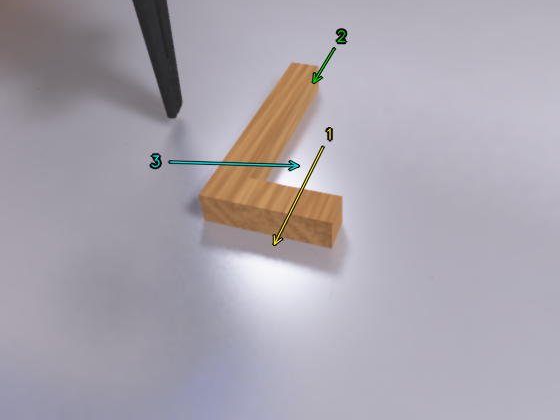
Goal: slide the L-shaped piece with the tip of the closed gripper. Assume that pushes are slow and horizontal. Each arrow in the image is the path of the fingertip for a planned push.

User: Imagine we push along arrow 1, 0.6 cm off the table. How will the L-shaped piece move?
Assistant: It slides, and turns clockwise by about 15° (seen from above).
